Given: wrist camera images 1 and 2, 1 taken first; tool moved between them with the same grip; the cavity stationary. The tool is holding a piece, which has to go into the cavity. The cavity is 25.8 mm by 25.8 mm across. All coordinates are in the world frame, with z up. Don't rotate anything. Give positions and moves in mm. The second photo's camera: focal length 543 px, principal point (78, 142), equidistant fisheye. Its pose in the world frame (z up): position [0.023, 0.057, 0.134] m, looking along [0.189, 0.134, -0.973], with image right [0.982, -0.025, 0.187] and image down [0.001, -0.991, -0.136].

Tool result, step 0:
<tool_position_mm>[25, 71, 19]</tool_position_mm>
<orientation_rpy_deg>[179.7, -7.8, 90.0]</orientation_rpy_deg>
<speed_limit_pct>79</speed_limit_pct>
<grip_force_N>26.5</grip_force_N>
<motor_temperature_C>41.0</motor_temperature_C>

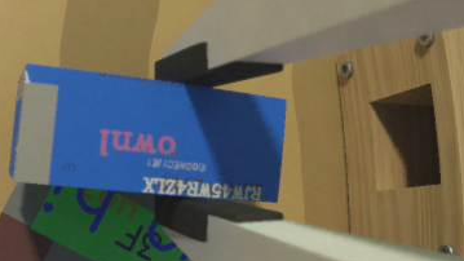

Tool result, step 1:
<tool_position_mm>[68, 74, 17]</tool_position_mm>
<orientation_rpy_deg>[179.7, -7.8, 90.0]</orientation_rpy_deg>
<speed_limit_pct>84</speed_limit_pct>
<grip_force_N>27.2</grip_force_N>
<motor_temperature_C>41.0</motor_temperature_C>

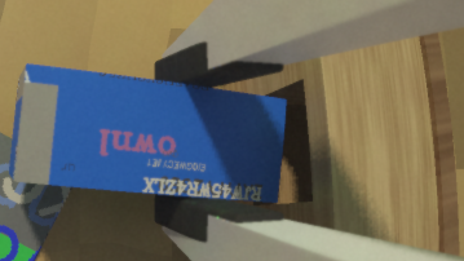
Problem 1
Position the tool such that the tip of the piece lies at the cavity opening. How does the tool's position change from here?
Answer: [3, 0, 4]
